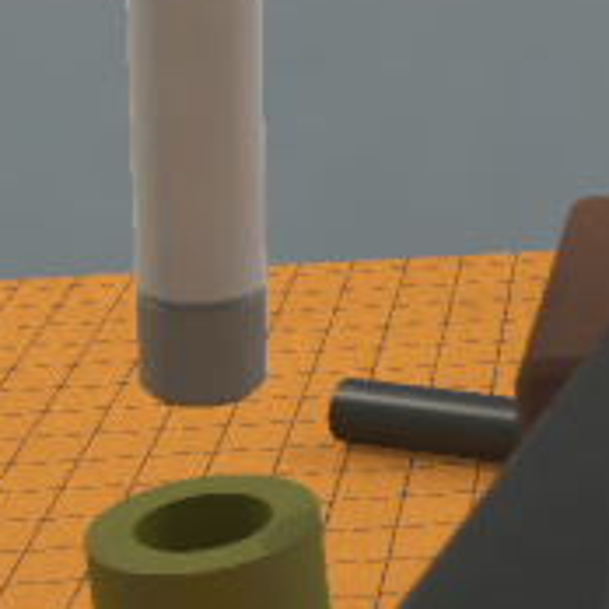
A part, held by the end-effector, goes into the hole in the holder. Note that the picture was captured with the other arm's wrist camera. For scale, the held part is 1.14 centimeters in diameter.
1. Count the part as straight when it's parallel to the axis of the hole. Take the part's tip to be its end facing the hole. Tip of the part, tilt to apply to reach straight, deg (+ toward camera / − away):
2°
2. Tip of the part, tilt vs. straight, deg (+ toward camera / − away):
-2°
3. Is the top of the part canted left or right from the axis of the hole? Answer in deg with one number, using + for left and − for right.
-5
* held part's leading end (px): (203, 387)
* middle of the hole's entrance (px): (203, 521)
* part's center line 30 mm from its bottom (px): (196, 78)
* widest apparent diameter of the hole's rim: 141 px
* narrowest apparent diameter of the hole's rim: 56 px
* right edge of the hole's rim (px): (272, 510)
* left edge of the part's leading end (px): (150, 390)
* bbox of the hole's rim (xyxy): [133, 492, 272, 552]
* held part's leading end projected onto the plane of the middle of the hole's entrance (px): (219, 520)
